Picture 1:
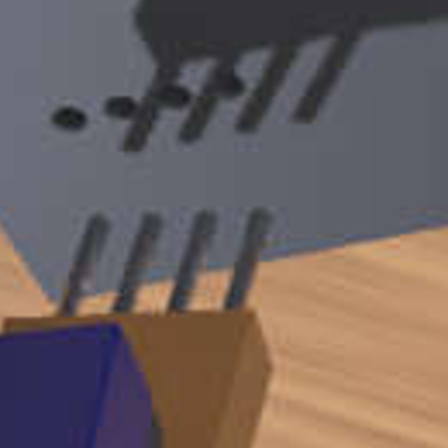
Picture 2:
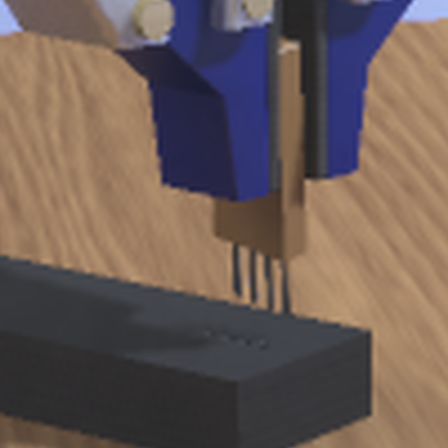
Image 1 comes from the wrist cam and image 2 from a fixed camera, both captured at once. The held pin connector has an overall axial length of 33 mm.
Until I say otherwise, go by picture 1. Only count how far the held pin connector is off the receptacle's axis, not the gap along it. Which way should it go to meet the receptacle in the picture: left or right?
Left
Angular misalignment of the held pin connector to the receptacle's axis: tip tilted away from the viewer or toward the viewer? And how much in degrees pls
away, 6°
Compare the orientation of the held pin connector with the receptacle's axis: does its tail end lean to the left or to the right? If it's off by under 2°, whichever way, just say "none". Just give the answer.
left
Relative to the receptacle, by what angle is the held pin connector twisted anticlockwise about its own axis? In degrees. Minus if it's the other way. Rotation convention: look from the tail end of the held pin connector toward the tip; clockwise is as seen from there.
-7
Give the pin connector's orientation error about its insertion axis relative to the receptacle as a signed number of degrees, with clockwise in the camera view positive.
7°
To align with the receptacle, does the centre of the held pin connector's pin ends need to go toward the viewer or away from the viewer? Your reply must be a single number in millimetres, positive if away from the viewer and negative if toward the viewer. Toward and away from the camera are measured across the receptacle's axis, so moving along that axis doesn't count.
-4
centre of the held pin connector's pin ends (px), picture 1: (180, 220)
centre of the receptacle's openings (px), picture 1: (148, 103)
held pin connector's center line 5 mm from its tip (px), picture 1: (153, 299)
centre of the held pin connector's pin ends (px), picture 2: (262, 304)
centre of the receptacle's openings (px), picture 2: (238, 339)
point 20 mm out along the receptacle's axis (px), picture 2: (236, 165)
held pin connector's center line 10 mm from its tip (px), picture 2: (259, 224)
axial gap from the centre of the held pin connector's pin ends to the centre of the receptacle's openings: 3 mm
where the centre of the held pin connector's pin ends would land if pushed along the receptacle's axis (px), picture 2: (263, 330)
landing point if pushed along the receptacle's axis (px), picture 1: (186, 168)
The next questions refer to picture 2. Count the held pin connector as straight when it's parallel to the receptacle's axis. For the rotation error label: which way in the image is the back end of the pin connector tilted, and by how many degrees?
Left, 2°
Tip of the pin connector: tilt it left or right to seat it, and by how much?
Left by 2°
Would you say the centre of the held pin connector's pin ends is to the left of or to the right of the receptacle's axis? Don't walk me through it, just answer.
right
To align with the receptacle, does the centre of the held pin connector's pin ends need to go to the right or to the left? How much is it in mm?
left, 3 mm
